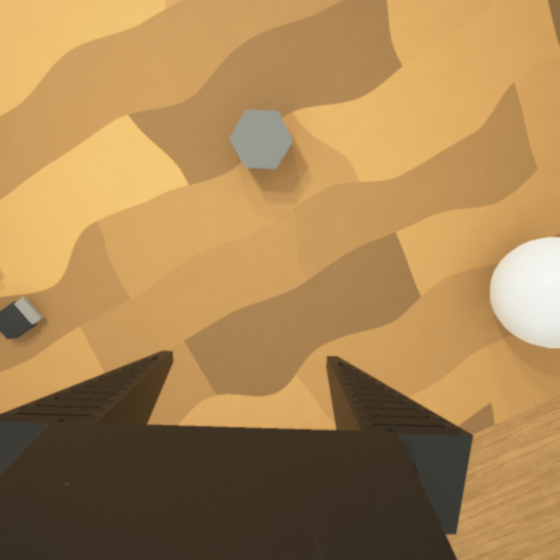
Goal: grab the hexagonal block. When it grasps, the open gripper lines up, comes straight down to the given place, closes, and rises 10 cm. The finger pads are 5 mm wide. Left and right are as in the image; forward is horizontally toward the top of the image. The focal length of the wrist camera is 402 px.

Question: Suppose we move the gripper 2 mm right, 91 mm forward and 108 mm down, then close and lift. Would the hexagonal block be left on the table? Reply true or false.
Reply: false

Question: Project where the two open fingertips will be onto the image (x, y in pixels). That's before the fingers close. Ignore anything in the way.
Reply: [212, 143] and [313, 147]

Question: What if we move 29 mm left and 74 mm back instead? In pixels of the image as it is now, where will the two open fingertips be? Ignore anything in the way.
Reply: [119, 509] and [257, 513]

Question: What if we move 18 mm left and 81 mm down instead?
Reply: [178, 298] and [281, 301]
